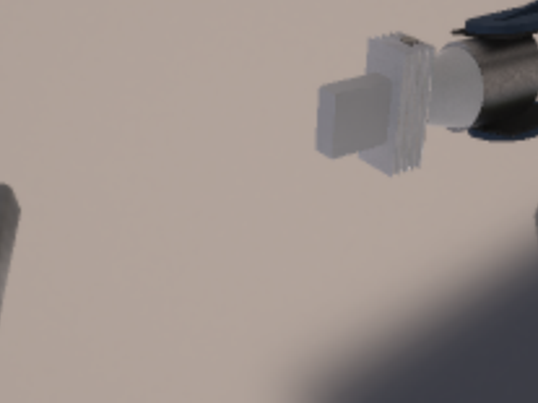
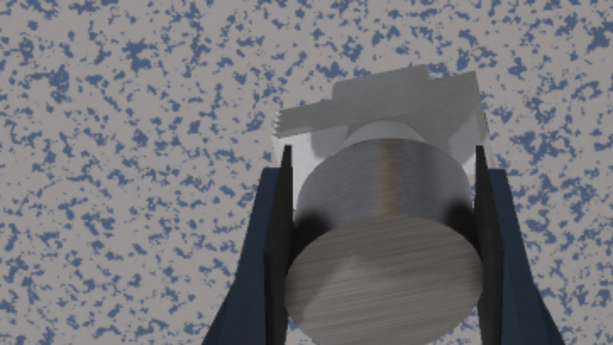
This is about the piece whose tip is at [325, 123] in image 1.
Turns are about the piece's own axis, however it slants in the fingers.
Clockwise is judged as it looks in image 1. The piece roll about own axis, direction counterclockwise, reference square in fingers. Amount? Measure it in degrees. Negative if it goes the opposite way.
-12
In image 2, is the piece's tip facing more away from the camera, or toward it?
away
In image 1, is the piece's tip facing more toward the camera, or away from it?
toward
